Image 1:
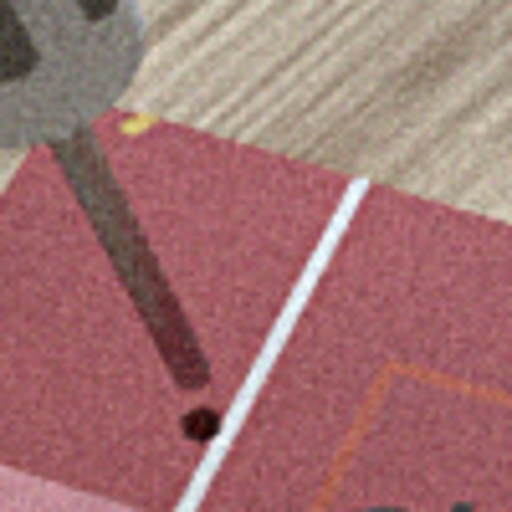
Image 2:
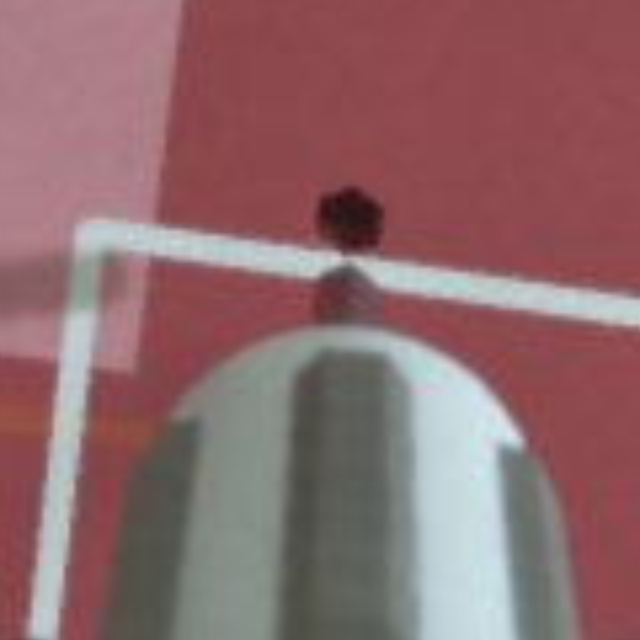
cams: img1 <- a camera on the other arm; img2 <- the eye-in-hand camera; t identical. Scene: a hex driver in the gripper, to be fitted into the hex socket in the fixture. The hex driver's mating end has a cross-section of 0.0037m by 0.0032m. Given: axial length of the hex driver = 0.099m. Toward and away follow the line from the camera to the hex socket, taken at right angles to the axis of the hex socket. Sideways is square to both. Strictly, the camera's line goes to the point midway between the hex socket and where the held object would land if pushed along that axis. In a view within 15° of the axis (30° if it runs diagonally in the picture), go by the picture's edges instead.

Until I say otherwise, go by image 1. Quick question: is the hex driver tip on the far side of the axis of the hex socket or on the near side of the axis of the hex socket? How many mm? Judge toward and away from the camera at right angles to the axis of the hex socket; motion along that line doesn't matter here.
1 mm to the near side
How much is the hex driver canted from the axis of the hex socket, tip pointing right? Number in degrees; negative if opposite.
5
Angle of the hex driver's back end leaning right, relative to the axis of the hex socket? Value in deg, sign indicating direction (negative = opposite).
-5
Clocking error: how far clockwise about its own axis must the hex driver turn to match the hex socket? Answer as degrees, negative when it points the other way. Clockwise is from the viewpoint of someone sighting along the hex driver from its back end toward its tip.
-3
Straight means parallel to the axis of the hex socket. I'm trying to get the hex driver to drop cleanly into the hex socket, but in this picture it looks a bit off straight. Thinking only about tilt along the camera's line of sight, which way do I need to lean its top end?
Toward the camera
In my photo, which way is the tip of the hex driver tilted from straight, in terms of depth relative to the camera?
Toward the camera
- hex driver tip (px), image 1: (194, 377)
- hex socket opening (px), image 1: (201, 425)
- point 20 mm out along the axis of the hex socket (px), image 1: (156, 296)
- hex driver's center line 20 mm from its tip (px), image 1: (122, 236)
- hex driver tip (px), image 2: (345, 293)
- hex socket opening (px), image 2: (346, 223)
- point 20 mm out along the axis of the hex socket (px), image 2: (348, 356)
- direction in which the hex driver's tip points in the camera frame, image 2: [-0.01, -0.45, 0.89]
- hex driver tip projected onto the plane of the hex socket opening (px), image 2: (344, 241)
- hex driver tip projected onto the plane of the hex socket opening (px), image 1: (211, 428)
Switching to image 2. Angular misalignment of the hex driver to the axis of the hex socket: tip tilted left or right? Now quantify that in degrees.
0 deg
